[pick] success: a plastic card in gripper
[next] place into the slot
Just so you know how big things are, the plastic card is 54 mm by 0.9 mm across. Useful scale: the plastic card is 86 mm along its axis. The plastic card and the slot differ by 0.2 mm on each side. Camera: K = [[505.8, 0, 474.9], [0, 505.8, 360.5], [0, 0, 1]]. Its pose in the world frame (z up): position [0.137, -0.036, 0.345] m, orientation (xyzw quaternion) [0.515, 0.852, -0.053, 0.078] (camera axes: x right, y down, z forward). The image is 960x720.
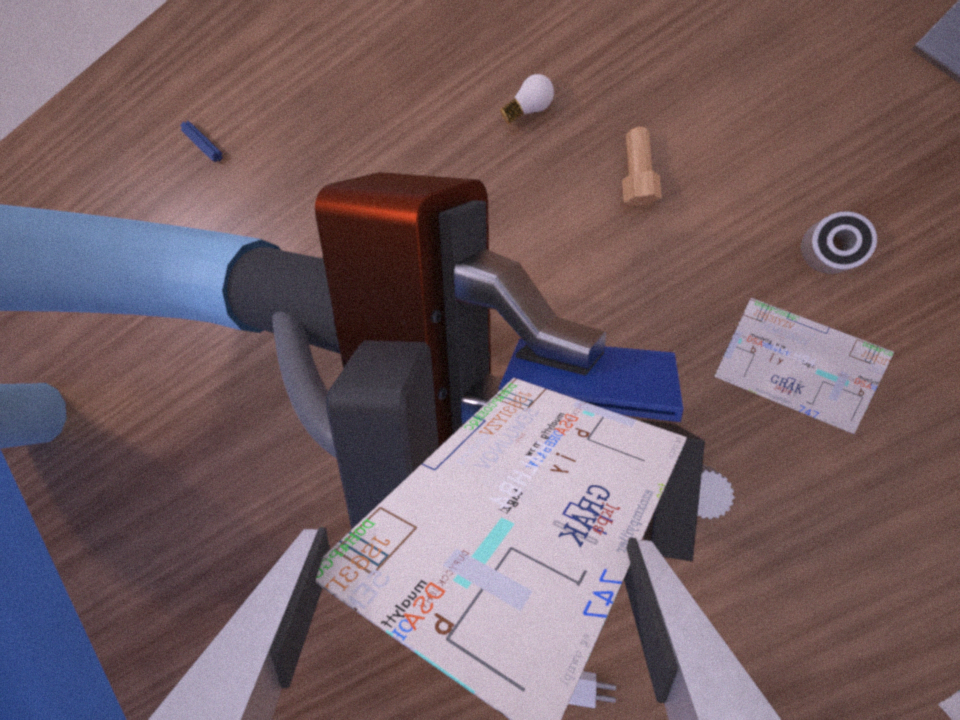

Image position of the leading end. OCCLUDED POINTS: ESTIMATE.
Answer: [593, 406]
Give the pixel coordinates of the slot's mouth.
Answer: [586, 404]
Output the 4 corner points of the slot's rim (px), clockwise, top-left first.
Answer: [507, 393], [671, 412], [671, 416], [507, 396]
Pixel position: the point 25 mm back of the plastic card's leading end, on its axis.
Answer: [557, 453]
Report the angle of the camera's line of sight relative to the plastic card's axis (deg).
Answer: 38
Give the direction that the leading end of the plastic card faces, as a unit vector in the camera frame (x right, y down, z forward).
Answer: [0.54, -0.43, 0.72]
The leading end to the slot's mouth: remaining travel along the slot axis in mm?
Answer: 11 mm
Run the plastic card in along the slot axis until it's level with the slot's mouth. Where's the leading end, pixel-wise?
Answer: [595, 386]
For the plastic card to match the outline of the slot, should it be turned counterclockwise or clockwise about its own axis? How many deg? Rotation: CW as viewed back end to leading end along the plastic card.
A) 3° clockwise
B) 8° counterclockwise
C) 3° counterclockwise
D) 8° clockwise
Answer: C
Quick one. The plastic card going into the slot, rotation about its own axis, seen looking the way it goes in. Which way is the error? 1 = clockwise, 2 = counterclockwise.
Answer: 1
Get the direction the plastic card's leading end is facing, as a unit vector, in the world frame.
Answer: [-0.58, 0.15, -0.80]
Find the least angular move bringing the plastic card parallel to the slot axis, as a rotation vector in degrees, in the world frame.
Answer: [-14, -7, 9]
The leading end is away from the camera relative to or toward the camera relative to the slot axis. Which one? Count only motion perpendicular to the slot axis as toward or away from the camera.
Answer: toward
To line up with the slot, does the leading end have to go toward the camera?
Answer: no
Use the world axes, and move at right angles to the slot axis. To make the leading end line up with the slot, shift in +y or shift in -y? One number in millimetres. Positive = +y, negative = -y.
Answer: 0
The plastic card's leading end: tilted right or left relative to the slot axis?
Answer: right
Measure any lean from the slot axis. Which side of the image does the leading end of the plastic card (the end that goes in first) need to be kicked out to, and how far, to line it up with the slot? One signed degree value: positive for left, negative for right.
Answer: 18°
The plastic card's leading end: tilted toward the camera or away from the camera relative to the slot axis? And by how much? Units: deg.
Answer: 1° toward
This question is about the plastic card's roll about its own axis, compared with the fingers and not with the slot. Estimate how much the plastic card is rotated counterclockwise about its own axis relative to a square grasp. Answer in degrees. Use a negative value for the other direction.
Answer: 1
